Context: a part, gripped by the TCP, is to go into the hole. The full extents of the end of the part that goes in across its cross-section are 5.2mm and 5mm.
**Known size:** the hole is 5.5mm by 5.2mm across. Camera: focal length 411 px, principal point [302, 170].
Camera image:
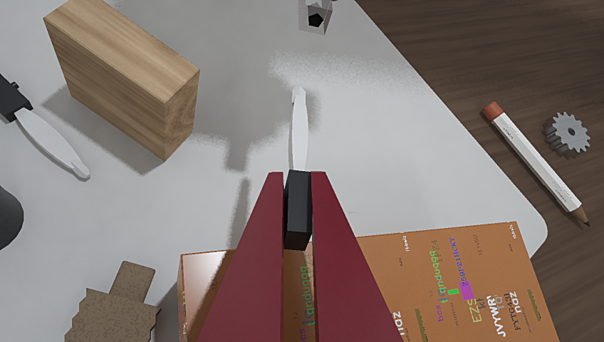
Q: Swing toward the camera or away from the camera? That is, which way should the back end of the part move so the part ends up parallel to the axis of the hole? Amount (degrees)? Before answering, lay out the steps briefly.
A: If it were straight, the part would be seen about 40° from end-on
It's seen about 42° from end-on
Its back end leans 42 - 40 = 2° away from the camera, so its tip points toward the camera
Answer: toward, 2°
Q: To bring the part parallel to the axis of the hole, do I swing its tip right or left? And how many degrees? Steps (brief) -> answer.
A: Tip at [298, 88]
50 mm back along its center line: [297, 193]
If it were straight, that would be at [300, 191]
The difference has a component of 3.8 px left
At about 3.1 px/mm, that's 3.8 / 3.1 = 1.2 mm
Its back end leans asin(1.2 / 50) = 1° that way, so its tip points right
Answer: left, 1°
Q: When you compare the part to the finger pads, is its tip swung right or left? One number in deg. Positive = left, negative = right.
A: -1
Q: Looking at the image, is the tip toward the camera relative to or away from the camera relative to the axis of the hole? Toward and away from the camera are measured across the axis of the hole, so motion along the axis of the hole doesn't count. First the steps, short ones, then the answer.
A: Tip at [298, 88], hole at [315, 20]
Gap along the axis ≈ 0.2 mm
Pushed straight in, it lands at [298, 88]
Its miss has a component of 66.3 px away from the camera
Scale that way ≈ 2.27 px/mm
Offset = 66.3 / 2.27 = 29.2 mm
Answer: away
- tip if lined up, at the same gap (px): [315, 20]
